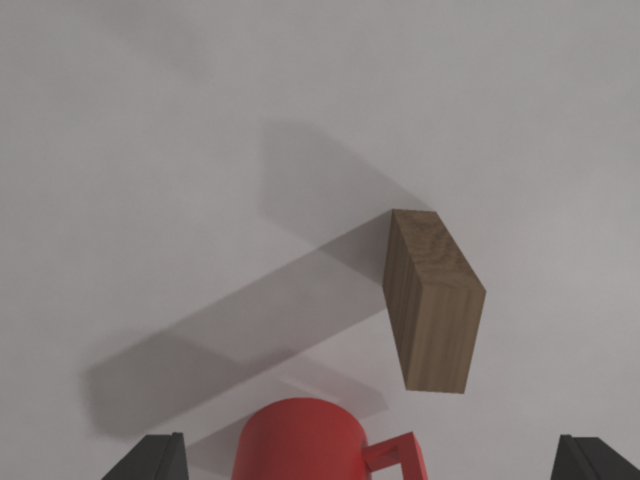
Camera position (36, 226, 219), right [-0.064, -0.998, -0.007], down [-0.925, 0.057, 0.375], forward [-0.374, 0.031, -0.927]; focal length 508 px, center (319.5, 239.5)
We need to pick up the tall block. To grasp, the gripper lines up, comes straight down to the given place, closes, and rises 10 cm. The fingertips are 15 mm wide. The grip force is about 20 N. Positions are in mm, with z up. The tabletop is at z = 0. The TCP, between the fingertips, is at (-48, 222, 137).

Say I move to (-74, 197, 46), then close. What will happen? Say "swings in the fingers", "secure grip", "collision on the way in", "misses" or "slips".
secure grip
